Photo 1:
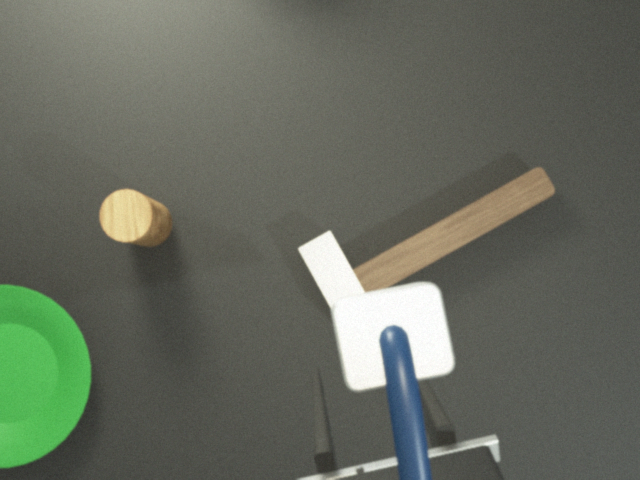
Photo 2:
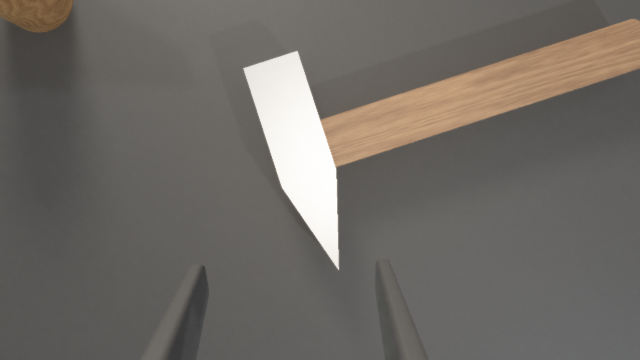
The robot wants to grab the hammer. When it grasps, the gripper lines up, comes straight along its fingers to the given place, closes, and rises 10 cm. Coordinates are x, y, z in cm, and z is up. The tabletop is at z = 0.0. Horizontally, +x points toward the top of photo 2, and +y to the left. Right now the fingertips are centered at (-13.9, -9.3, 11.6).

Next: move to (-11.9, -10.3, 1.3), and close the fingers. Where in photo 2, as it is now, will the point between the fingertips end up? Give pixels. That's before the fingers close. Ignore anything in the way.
(317, 206)

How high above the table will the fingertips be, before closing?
1.3 cm

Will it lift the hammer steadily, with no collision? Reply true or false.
false
